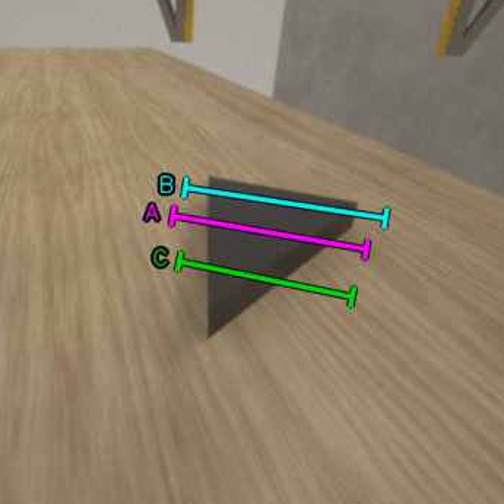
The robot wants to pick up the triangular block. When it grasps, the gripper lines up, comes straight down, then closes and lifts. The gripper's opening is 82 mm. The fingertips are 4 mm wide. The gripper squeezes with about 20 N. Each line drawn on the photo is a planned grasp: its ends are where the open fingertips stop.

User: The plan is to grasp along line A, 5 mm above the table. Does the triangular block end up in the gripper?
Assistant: Yes
